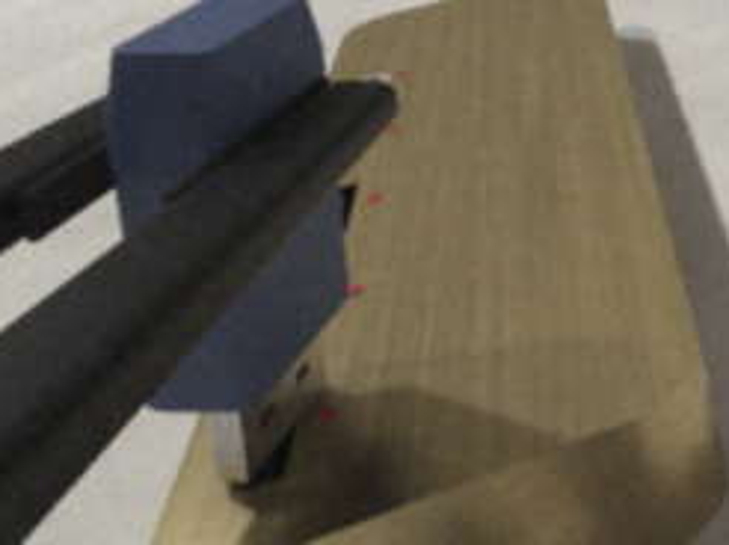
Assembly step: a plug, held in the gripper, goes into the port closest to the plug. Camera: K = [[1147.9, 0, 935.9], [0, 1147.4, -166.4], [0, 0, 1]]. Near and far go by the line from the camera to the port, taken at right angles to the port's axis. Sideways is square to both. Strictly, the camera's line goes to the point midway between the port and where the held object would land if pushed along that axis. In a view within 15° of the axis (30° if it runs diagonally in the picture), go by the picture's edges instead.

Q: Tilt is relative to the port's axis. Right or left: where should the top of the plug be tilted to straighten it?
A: left
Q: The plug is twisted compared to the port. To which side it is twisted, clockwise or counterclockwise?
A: Clockwise
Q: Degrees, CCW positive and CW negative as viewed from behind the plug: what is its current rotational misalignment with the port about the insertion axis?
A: -20°
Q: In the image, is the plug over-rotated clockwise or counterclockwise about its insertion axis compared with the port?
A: clockwise
